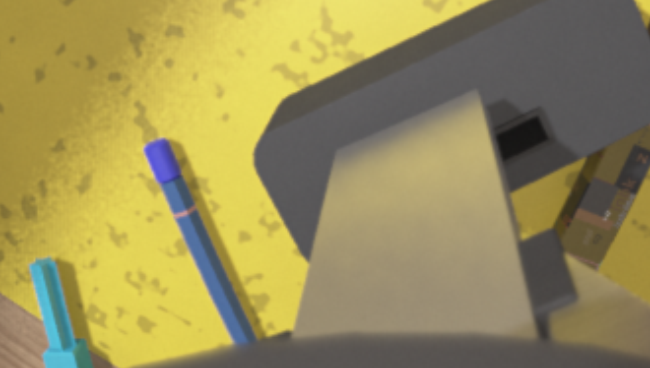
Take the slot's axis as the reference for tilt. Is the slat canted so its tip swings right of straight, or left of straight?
Right

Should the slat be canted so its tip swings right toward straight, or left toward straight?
Left

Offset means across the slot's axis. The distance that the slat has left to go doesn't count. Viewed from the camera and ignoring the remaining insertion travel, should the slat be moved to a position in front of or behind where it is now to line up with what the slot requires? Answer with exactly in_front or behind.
behind

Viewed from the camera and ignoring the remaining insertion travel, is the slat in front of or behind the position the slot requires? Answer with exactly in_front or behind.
in_front

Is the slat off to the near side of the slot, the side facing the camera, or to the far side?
near

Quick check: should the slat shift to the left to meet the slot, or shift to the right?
It should shift to the right.

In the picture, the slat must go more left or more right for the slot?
More right

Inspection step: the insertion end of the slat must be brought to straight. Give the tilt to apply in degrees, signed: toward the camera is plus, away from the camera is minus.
-5°

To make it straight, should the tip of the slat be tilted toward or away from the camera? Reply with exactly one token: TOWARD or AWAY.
AWAY
